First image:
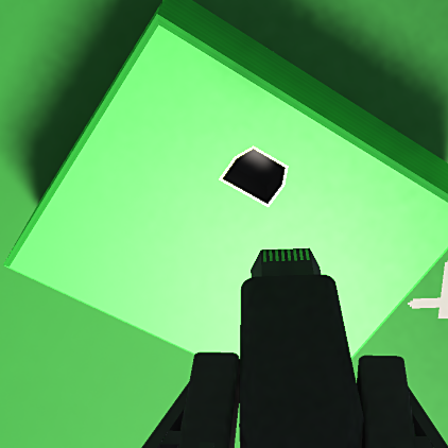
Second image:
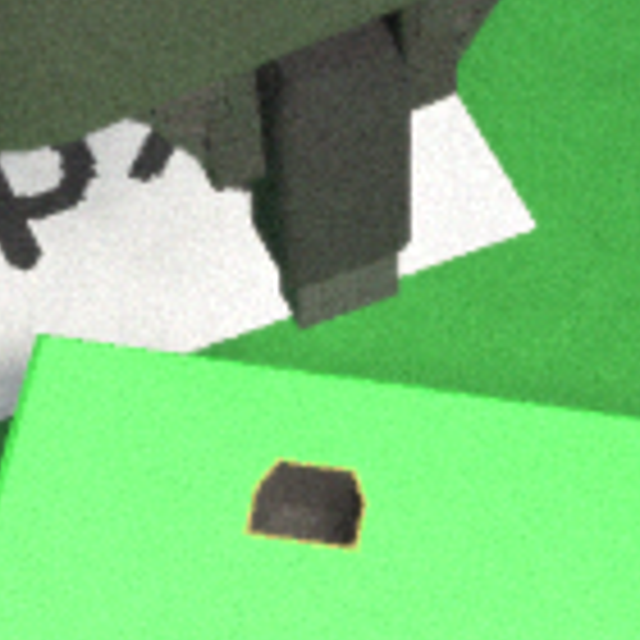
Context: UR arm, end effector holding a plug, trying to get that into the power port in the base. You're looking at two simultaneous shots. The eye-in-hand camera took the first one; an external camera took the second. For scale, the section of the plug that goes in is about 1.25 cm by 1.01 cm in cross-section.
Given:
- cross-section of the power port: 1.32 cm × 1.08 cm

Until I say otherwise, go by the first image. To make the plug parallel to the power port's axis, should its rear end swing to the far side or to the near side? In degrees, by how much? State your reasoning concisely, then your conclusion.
If it were straight, the plug would be seen about 36° from end-on
It's seen about 36° from end-on
Its rear end leans 36 - 36 = 0°
So: 0 degrees

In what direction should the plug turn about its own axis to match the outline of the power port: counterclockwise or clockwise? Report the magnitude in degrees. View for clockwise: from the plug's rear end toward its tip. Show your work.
Across its tip, its midline runs from [250, 273] to [319, 270]
Matched to the power port, that would run from [256, 256] to [313, 286]
So it's rolled about 34° counterclockwise
So: 34 degrees clockwise

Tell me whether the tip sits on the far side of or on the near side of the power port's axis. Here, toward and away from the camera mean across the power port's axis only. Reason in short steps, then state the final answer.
The first image: tip at [285, 271], power port at [257, 174]
The second image: tip at [331, 281], power port at [308, 503]
Let g be the gap along the axis, d the offset away from the first image's camera, and s the offset to the right in the first image
s ≈ 4.5 mm
In the first image it looks 17.8 mm out along the axis: 0.46 g + 0.89 d - 0.03 s = 17.8
In the second image it looks 25.3 mm out along the axis: 0.55 g - 0.76 d + 0.36 s = 25.3
Solving: g = 41.4 mm, d = -1.2 mm
So: Near side
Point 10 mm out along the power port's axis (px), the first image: [257, 195]
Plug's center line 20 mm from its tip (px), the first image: [292, 348]
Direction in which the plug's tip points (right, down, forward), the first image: [-0.07, -0.40, 0.92]
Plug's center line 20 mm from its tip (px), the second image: [329, 174]
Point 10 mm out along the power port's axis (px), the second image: [307, 457]
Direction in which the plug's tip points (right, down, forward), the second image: [0.08, 0.66, 0.75]
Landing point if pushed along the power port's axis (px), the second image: [336, 481]
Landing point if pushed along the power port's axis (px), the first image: [275, 169]

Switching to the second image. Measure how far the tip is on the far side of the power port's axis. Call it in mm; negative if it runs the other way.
3.1
